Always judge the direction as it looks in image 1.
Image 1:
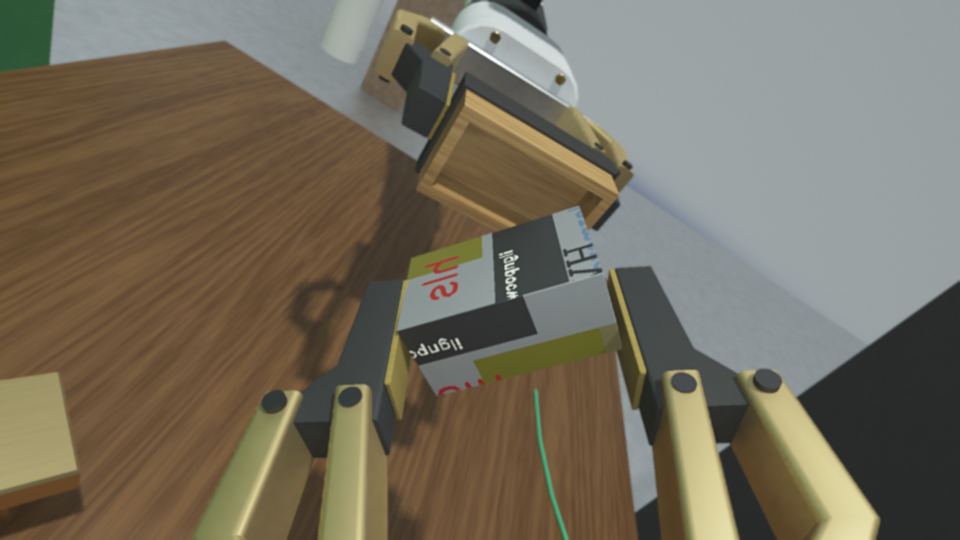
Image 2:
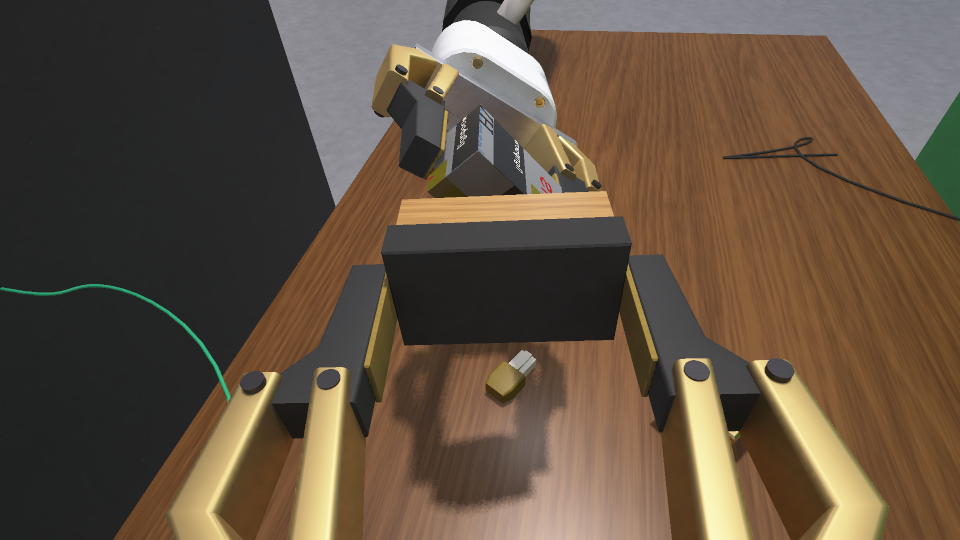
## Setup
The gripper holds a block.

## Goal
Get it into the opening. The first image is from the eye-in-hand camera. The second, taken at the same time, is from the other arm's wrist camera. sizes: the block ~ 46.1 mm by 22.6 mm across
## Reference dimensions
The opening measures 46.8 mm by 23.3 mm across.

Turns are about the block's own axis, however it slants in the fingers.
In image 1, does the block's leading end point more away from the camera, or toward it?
Away

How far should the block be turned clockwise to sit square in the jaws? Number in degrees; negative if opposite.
15
